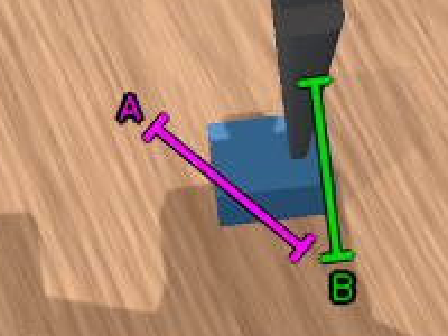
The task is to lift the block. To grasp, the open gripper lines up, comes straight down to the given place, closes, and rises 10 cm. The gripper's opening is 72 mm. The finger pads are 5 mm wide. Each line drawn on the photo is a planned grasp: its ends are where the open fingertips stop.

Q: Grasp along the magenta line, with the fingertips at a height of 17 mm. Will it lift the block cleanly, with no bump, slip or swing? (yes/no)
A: no
